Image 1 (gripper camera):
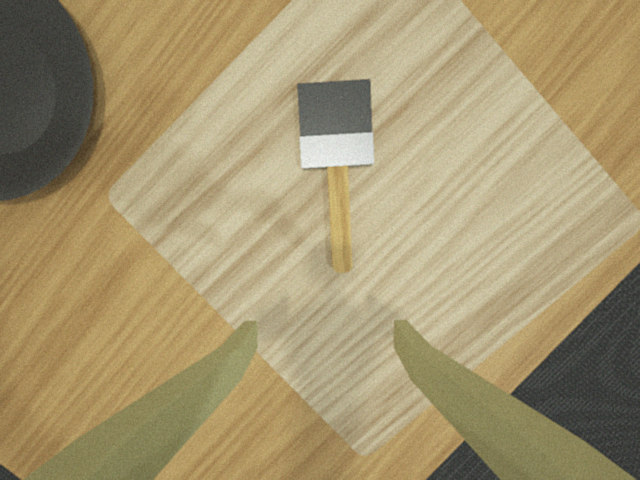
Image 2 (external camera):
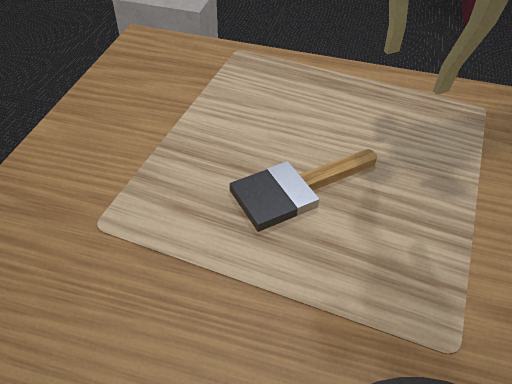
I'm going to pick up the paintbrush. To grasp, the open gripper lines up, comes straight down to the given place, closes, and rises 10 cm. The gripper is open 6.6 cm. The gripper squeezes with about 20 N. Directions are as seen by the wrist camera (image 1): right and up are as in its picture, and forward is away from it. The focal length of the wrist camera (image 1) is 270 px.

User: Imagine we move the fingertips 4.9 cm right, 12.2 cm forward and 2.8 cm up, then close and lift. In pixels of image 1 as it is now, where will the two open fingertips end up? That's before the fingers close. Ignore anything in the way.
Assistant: [340, 258] and [410, 258]

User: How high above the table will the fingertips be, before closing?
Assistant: 0.2 cm

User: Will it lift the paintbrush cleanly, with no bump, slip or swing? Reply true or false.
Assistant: false

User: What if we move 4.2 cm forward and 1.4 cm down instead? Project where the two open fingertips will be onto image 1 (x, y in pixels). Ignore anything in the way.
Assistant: [272, 333] and [375, 332]

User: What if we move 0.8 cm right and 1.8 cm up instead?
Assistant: [274, 297] and [411, 297]

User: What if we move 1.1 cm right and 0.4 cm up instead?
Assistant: [279, 325] and [415, 325]

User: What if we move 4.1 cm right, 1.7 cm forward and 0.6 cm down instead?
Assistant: [338, 335] and [460, 334]
